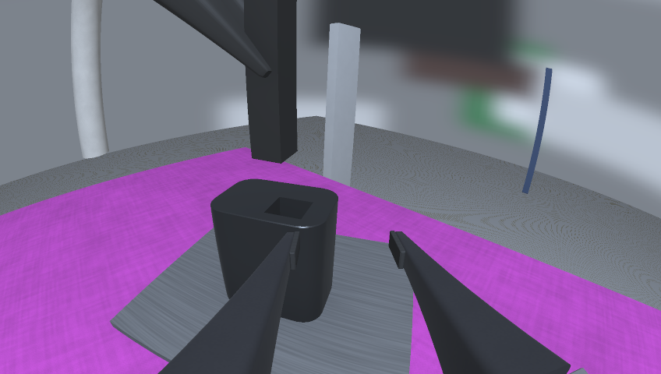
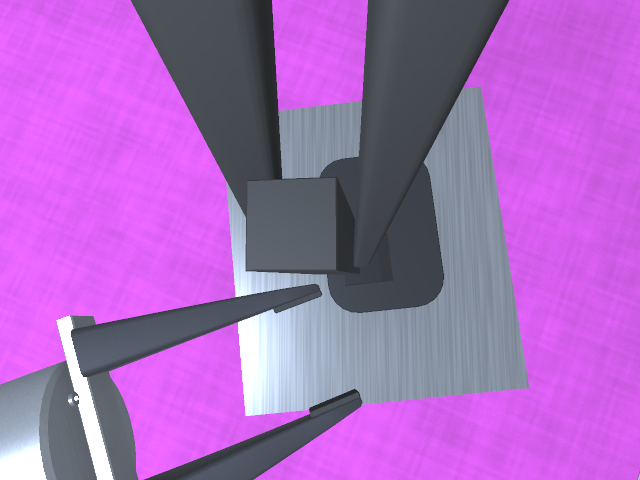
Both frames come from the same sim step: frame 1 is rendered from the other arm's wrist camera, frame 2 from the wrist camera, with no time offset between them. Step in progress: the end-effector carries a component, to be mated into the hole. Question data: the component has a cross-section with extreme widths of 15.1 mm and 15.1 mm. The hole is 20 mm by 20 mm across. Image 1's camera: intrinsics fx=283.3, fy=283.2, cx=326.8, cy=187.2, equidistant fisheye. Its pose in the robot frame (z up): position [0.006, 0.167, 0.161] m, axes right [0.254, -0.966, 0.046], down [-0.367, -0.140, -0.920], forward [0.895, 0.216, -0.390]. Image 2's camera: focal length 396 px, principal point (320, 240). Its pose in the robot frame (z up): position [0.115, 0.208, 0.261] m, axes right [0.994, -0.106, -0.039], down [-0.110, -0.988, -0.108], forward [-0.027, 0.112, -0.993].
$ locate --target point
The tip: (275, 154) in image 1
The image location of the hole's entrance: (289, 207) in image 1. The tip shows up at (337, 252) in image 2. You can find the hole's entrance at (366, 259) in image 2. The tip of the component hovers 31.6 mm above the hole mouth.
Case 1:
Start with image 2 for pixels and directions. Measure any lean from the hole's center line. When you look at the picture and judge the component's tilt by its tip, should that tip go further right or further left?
The tip should go further left.
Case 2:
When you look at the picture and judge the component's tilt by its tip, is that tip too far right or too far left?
The tip is too far right.
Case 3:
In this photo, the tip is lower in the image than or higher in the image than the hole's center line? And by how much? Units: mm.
0.6 mm higher
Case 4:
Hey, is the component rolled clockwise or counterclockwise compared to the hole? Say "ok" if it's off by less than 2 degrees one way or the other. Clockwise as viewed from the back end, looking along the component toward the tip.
Clockwise
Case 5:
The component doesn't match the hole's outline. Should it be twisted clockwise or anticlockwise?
anticlockwise
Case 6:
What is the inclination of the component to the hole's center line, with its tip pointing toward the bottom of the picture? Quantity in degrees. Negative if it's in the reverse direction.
-1
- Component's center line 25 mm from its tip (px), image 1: (272, 99)
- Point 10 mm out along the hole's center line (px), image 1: (289, 189)
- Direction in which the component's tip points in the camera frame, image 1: [-0.02, 0.87, 0.49]
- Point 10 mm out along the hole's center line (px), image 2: (368, 258)
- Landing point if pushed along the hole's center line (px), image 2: (337, 258)
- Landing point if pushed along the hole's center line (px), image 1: (276, 217)
